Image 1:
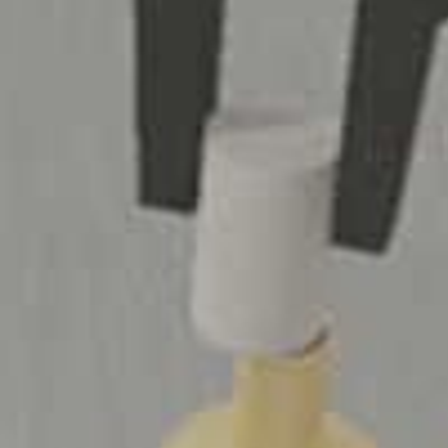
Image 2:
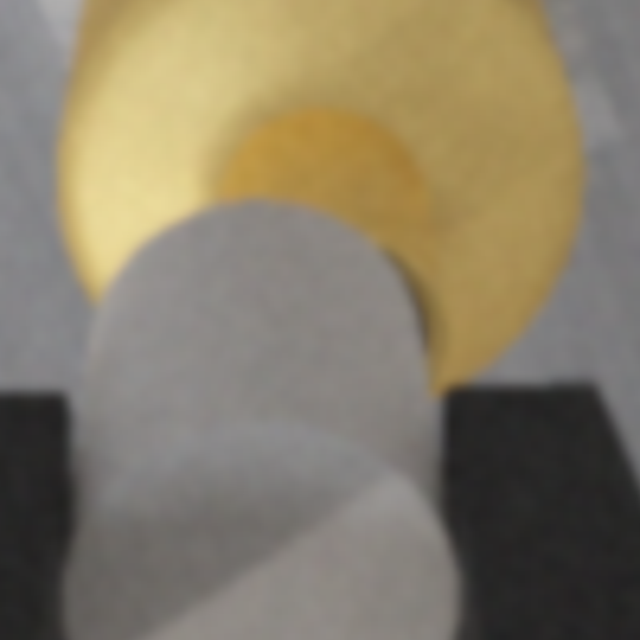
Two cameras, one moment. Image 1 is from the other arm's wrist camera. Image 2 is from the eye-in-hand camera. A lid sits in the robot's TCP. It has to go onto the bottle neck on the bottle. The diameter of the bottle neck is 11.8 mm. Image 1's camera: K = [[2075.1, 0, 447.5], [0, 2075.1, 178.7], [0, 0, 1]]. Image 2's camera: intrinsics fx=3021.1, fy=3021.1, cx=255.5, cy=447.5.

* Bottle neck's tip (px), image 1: (288, 328)
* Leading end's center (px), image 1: (258, 318)
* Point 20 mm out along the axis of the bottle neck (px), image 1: (302, 195)
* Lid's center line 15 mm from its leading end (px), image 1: (268, 218)
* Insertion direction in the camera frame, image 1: [-0.12, 0.84, 0.53]
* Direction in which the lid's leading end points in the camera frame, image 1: [-0.12, 0.84, 0.53]
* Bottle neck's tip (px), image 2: (332, 341)
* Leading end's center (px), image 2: (256, 353)
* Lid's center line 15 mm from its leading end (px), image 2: (258, 480)
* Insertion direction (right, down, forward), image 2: [-0.01, -0.41, 0.91]
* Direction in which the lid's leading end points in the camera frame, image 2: [-0.01, -0.41, 0.91]
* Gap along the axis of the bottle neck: 1 mm
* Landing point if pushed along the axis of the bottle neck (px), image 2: (256, 346)
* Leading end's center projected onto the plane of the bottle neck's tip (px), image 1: (258, 323)
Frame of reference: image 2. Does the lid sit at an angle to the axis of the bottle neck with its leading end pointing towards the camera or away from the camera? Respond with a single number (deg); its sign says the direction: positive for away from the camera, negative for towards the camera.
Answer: 0
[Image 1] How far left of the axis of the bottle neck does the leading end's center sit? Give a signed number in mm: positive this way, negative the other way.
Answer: 4
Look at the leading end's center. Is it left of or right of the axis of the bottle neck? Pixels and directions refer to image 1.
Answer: Left
